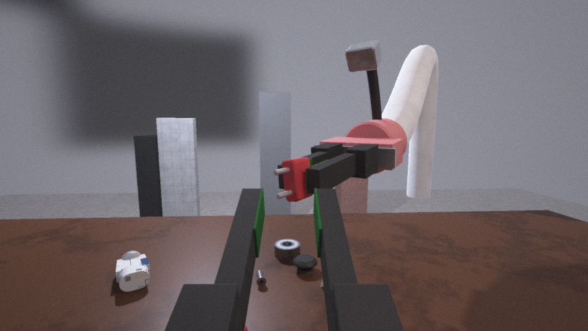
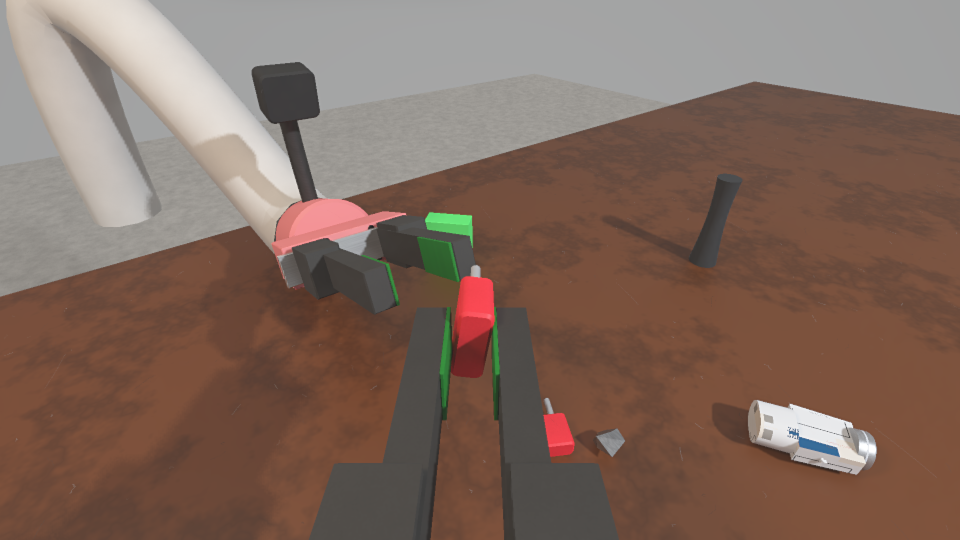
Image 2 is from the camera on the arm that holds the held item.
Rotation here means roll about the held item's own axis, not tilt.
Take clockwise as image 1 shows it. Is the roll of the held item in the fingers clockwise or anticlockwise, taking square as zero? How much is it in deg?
8.4° anticlockwise

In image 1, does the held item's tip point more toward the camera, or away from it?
Toward
